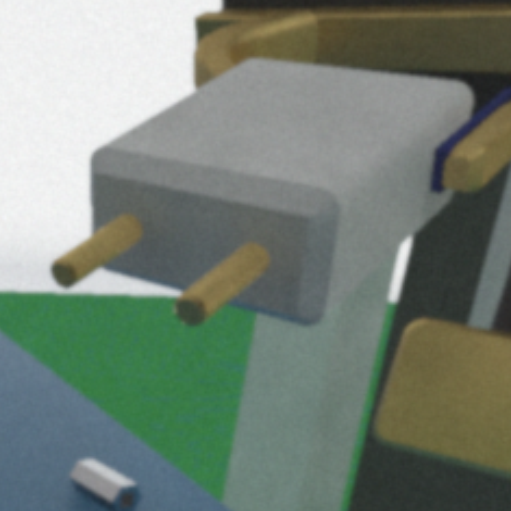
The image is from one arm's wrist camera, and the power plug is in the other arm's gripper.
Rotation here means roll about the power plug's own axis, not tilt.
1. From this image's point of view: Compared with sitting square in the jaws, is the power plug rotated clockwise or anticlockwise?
Clockwise
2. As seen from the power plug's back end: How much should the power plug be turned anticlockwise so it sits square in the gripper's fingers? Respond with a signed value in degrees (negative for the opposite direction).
-5
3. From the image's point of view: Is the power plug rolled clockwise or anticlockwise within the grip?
Clockwise
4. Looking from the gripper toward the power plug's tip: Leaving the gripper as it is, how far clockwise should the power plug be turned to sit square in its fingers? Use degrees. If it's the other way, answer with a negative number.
5
